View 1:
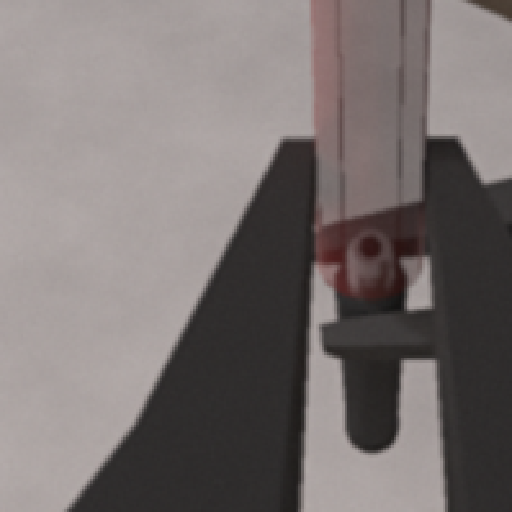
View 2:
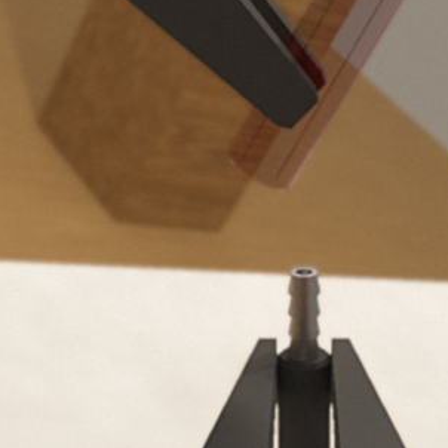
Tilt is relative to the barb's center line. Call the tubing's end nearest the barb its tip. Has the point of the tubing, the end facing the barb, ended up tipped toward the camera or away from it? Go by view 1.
Toward the camera

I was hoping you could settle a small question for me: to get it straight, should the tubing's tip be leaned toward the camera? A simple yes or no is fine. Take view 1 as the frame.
No

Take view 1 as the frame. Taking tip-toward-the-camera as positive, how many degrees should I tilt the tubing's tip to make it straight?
-31 degrees

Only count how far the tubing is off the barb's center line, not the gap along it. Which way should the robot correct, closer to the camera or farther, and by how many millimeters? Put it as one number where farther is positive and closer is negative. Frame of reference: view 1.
+5.8 mm

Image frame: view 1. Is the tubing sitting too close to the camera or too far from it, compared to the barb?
Too close

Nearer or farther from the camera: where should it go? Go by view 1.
farther
